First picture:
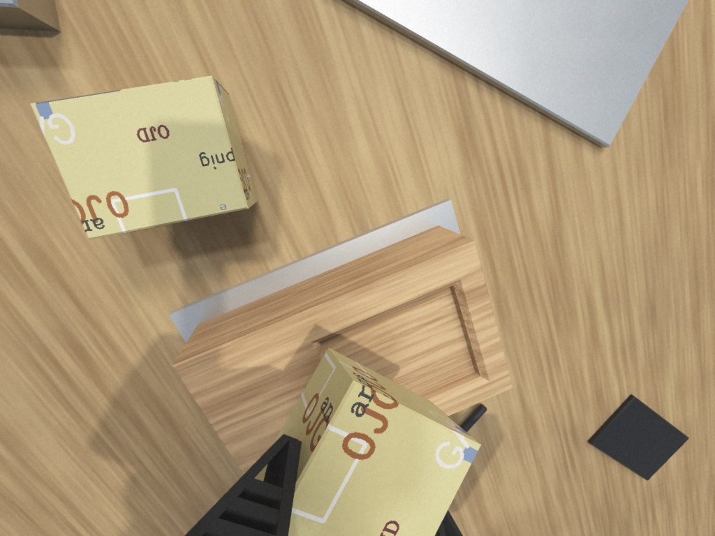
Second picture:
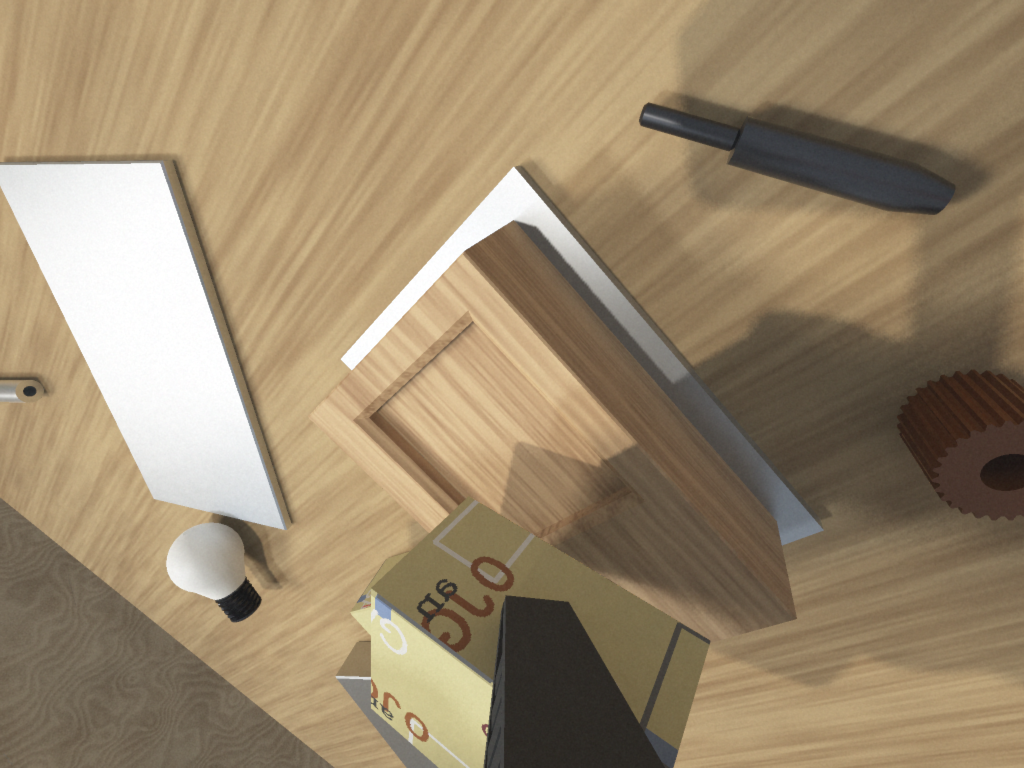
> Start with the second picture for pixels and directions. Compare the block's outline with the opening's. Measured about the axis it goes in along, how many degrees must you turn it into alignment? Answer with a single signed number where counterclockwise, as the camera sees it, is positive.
-35 degrees

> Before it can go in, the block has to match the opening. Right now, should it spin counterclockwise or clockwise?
clockwise

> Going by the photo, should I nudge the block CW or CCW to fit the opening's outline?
Nudge it 35° CW.

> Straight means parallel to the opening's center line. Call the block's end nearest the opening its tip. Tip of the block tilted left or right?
Right

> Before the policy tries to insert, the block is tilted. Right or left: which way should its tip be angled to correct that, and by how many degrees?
Left, 14 degrees

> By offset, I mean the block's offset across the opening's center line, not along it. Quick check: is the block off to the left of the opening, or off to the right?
It's off to the right.

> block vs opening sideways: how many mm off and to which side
23.9 mm, right

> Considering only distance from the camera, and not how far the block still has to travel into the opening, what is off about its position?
It is too far from the camera

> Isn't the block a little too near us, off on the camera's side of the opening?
No
